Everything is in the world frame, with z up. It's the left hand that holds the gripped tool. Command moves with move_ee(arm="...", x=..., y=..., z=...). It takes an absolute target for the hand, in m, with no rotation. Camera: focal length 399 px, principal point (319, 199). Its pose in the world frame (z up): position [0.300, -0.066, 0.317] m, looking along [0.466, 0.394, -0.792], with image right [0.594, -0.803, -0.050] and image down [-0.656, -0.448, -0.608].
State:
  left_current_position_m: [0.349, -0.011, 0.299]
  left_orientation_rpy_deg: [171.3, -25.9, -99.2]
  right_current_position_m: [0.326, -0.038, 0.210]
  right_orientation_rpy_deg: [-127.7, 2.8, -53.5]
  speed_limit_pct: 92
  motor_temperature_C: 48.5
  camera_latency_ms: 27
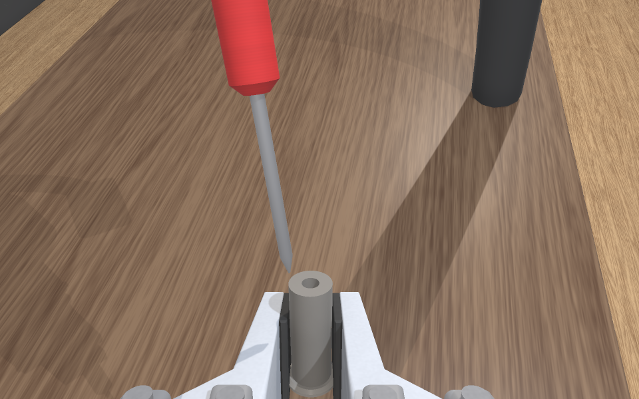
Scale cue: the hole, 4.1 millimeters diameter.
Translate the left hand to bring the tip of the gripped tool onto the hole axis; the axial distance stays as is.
move_ee(arm="left", x=0.355, y=-0.012, z=0.296)
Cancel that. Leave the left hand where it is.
move_ee(arm="left", x=0.349, y=-0.011, z=0.299)
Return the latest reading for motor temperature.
48.5 C
